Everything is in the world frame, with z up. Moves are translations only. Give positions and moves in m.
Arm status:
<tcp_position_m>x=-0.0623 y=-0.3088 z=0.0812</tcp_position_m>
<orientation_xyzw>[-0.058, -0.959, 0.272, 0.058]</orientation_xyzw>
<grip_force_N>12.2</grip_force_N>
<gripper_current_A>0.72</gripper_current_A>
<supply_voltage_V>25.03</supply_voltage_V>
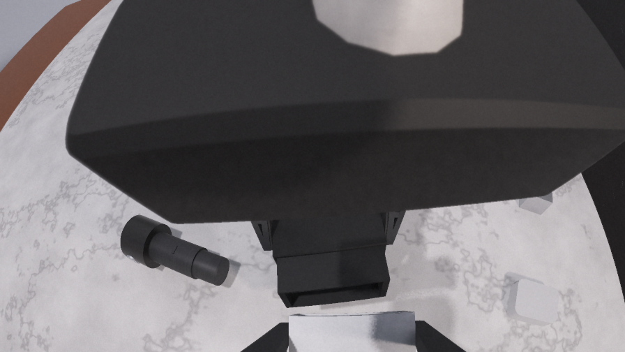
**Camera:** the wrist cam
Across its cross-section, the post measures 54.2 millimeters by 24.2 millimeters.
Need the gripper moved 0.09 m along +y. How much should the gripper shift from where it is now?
x=0.0000 y=0.0900 z=0.0000
